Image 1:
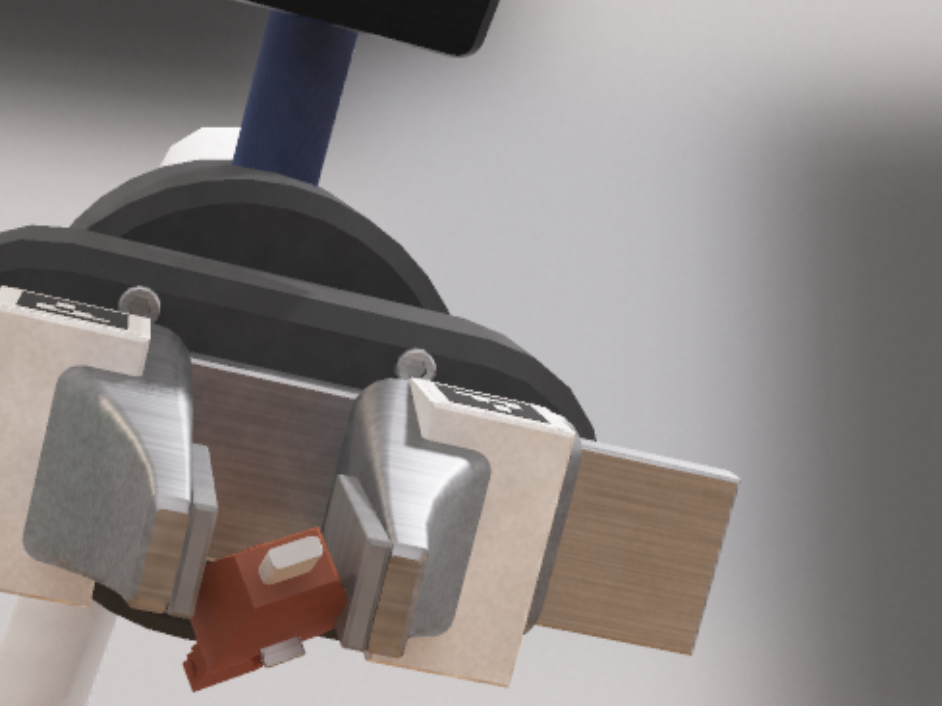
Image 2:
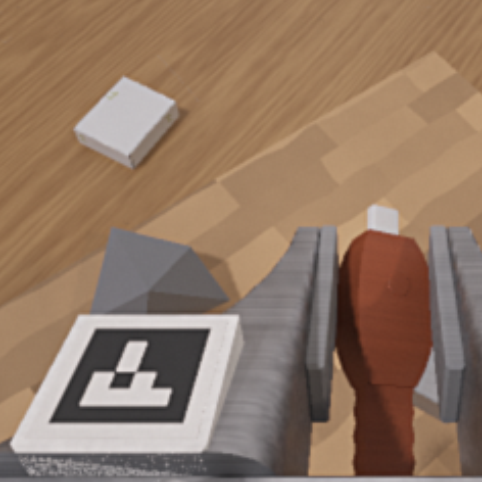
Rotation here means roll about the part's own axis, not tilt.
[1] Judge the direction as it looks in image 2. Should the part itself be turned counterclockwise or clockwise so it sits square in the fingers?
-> counterclockwise
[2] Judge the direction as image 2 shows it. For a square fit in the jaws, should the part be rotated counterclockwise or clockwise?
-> counterclockwise
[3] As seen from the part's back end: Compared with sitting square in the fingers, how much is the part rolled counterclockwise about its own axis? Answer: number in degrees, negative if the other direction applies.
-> -30
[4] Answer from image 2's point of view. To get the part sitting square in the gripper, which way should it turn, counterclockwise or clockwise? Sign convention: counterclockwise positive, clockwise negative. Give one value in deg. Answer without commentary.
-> 30
